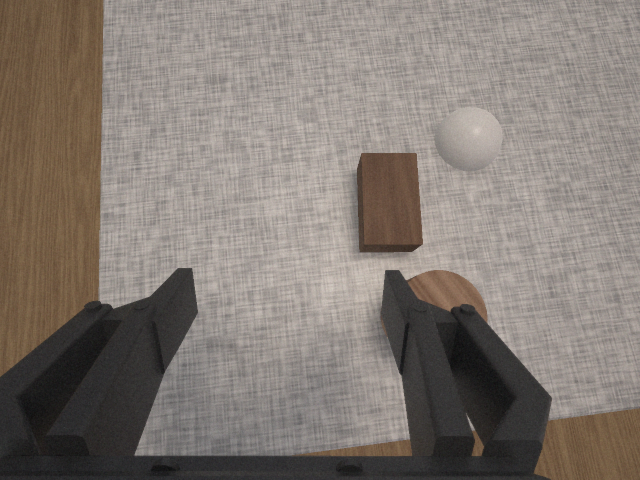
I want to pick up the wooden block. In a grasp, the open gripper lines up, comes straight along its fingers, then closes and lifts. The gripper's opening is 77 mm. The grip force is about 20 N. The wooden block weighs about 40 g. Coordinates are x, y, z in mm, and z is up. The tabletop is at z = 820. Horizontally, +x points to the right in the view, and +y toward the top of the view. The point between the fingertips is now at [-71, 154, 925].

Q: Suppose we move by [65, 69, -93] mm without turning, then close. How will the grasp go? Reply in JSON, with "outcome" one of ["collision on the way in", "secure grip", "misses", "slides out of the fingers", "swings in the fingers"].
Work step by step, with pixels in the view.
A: Open fingertips: [336, 203] and [445, 204]
Their height above the table: 12 mm
Way in: clear.
The fingers overlap it by 26 mm from their tips.
Width at the pads: 37 mm
Once gripped, the pads press on it head-on.
Weight: about 40 g
Center of mass: [387, 203]
The pads can hold that.
Answer: {"outcome": "secure grip"}
